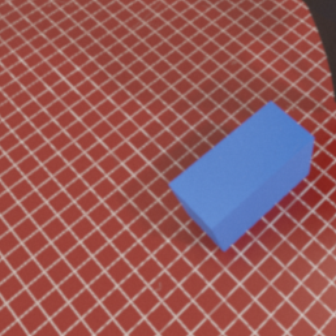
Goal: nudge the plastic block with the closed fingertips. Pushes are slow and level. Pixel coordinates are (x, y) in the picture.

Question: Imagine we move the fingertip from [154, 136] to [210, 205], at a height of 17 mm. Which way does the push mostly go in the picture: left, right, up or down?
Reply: down

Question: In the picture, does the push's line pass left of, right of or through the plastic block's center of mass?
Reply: Left of it

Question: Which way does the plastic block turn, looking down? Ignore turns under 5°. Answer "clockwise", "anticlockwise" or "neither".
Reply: anticlockwise
